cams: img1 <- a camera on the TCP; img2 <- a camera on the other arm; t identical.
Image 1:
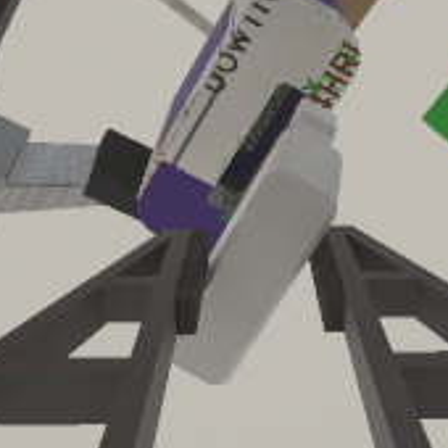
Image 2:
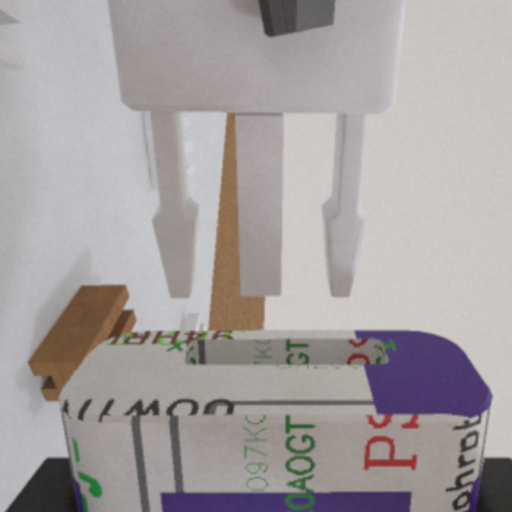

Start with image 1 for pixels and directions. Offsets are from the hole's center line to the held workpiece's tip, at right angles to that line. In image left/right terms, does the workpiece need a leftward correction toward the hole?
Yes
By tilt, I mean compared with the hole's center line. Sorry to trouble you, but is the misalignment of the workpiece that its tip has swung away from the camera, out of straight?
Yes
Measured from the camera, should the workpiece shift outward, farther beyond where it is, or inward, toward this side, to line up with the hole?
Outward
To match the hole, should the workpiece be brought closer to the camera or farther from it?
Farther
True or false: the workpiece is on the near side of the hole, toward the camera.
True
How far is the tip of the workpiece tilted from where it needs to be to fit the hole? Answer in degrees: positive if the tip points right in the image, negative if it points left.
+9°
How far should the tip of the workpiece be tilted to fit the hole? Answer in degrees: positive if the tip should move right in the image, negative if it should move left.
-9°
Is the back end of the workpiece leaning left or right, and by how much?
Left, 9°
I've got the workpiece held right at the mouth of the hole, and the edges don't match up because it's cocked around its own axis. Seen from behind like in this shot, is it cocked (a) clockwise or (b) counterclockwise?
b
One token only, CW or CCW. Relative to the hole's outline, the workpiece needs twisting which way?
CW
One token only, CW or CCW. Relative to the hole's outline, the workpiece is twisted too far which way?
CCW
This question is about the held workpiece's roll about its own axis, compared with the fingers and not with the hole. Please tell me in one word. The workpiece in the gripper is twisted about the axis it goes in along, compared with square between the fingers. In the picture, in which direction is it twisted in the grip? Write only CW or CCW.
CW
